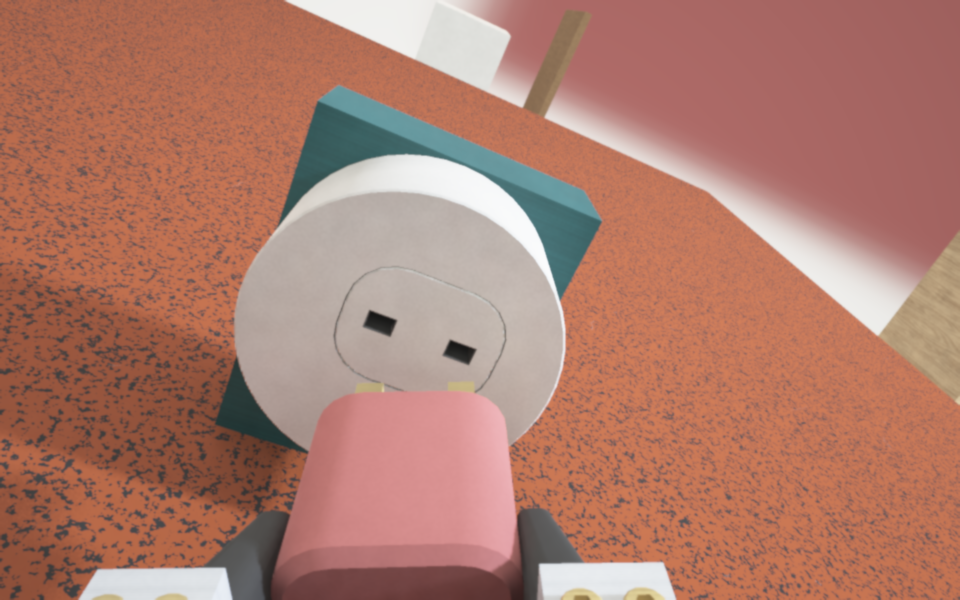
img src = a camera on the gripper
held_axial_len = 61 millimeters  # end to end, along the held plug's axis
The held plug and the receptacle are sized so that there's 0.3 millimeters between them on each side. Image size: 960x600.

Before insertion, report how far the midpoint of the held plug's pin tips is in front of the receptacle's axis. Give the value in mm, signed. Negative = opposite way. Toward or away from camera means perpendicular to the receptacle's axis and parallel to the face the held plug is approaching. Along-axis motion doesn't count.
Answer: -7
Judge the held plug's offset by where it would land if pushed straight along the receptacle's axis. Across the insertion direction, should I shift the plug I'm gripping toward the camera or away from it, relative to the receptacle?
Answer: I should shift it toward the camera.
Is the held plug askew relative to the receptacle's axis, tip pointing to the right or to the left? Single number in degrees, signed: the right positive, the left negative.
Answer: -1
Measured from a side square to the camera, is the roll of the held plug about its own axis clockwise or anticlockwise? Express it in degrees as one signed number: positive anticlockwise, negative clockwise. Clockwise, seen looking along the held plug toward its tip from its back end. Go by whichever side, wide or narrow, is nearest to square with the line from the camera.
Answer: +6
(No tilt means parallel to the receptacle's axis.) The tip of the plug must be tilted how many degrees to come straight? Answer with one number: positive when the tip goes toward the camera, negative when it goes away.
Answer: -2°
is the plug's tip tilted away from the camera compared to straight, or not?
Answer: no
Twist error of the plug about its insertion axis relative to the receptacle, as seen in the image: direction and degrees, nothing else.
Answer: counterclockwise 23°
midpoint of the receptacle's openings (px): (420, 338)
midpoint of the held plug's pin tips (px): (416, 388)
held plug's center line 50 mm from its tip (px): (402, 552)
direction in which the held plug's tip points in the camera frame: [-0.04, -0.46, 0.89]
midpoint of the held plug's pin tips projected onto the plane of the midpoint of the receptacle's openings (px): (419, 360)
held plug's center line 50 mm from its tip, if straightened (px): (397, 543)
